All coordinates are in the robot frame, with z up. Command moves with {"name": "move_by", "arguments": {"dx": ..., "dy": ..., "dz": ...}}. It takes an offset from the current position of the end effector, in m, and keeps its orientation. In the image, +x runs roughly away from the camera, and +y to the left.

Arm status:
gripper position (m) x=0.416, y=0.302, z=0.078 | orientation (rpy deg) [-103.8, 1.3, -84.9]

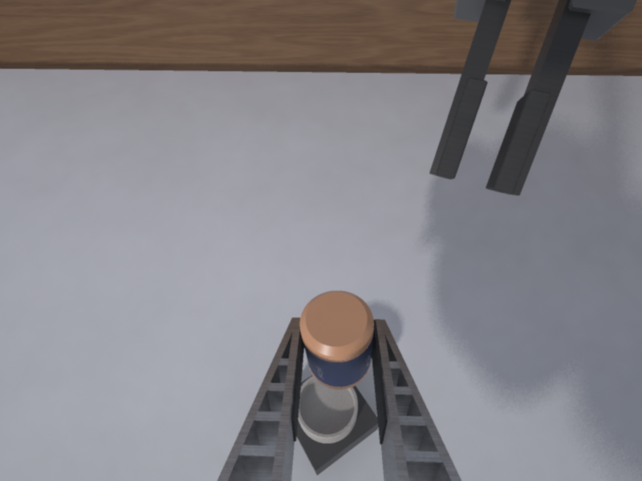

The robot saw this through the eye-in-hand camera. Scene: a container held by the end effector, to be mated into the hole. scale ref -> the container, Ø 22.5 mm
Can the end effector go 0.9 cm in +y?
{"name": "move_by", "arguments": {"dx": 0.000, "dy": 0.009, "dz": 0.000}}

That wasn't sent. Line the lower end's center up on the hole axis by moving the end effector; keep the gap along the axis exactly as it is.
{"name": "move_by", "arguments": {"dx": -0.005, "dy": 0.005, "dz": 0.000}}
